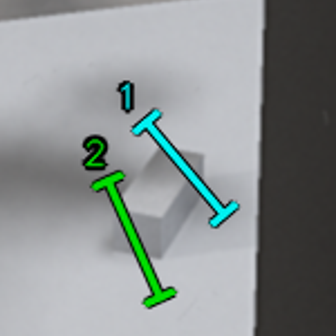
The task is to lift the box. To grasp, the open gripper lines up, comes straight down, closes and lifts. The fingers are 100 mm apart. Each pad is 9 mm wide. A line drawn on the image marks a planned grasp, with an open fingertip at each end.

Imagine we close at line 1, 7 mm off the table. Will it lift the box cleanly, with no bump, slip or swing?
No
